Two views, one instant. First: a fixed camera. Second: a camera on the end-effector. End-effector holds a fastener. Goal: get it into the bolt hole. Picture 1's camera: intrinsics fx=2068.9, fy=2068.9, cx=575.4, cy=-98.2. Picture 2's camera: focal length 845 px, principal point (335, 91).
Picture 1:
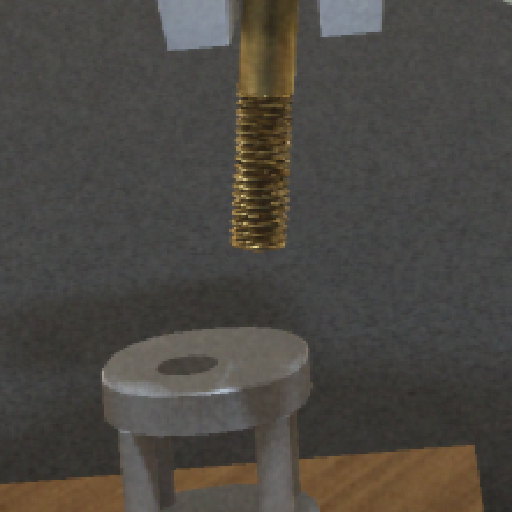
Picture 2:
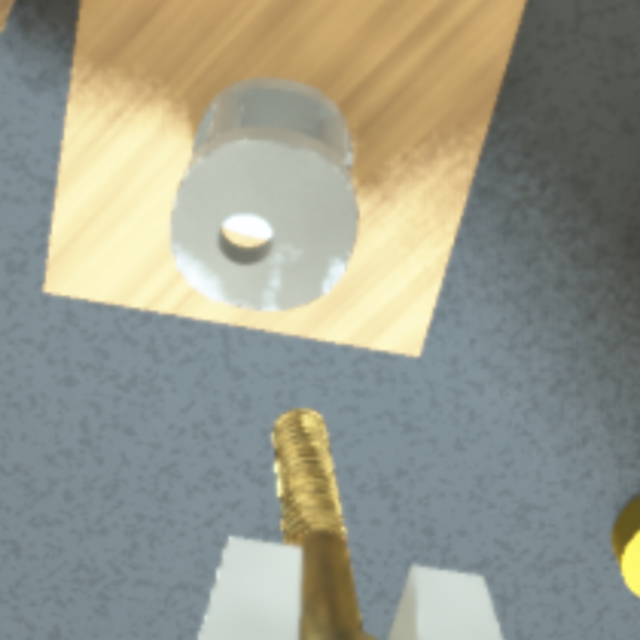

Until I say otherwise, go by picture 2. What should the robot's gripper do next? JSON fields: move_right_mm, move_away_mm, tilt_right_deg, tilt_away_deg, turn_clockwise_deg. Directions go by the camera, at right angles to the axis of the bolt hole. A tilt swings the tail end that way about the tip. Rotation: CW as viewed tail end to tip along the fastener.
{"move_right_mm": -10.5, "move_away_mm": -18.2, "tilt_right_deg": -7, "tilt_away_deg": 0, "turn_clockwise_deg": 0}
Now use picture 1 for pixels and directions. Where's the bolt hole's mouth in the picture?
(187, 365)
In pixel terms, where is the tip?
(258, 244)
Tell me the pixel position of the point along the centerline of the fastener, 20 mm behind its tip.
(265, 103)
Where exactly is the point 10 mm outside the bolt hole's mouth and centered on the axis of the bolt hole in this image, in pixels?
(182, 299)
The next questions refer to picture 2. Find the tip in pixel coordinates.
(299, 428)
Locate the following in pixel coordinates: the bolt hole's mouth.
(245, 240)
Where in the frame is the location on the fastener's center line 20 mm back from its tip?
(315, 541)
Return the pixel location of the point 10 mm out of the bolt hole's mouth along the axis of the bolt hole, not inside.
(240, 273)
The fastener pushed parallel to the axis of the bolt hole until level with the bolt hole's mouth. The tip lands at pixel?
(300, 338)
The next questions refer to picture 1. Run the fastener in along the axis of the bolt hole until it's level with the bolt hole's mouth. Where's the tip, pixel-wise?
(268, 395)
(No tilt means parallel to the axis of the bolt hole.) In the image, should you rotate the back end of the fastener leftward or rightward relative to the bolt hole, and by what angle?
Leftward, 7°
